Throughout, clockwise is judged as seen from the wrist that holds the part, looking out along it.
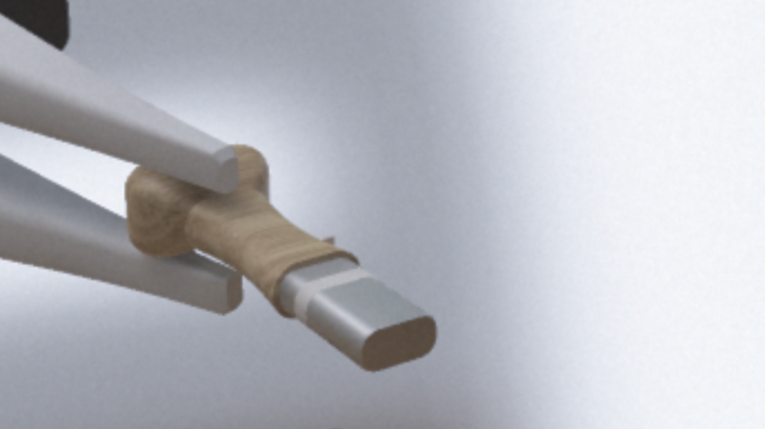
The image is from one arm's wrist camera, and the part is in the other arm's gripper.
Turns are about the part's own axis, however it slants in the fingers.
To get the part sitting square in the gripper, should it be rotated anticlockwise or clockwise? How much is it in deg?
0 degrees
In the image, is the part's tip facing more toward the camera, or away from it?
toward
